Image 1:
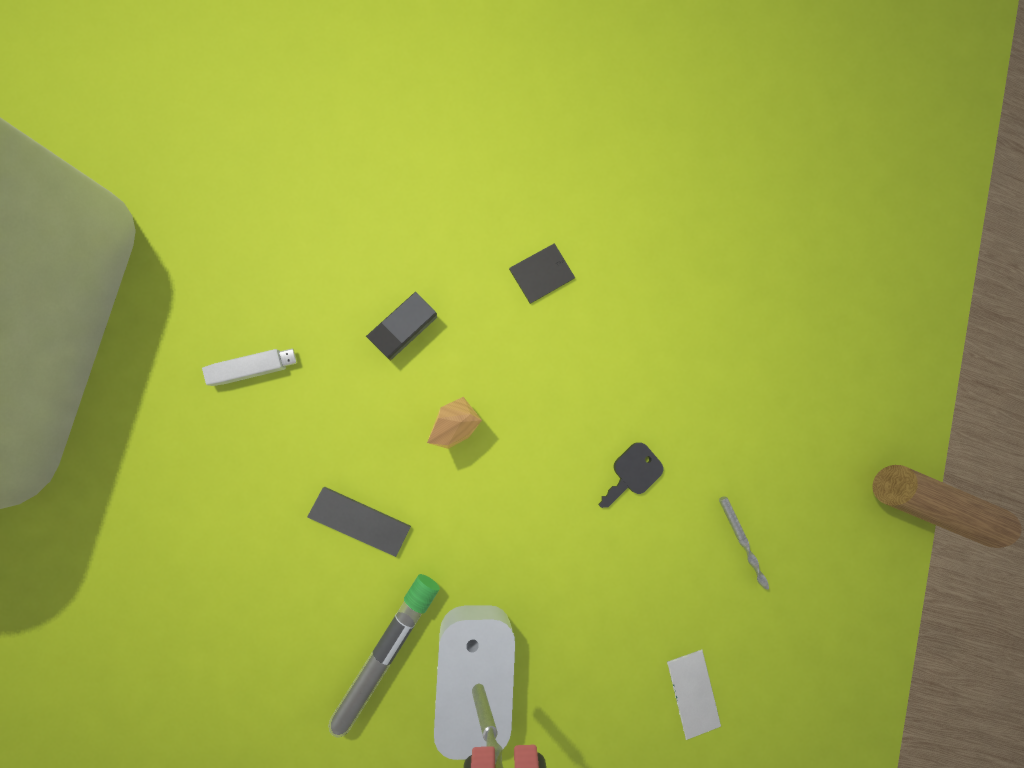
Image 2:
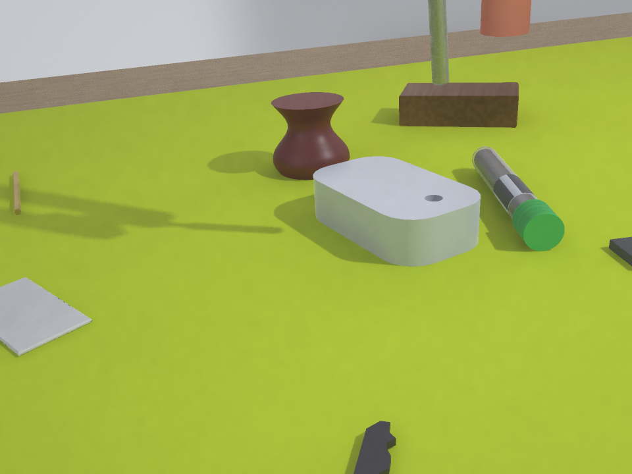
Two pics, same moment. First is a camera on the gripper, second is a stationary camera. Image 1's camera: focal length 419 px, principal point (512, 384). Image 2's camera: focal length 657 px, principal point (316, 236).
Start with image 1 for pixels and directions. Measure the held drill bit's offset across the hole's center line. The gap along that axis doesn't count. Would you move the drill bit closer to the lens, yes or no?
No
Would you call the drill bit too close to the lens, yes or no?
Yes
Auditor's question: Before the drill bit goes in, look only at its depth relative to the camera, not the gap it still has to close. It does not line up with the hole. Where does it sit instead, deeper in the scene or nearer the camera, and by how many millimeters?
Nearer the camera, 3 mm
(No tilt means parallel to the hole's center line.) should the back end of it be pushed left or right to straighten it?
left
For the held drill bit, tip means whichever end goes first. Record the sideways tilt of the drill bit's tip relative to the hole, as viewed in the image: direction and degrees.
Left, 6°
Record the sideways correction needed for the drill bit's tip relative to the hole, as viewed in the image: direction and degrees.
Right, 6°
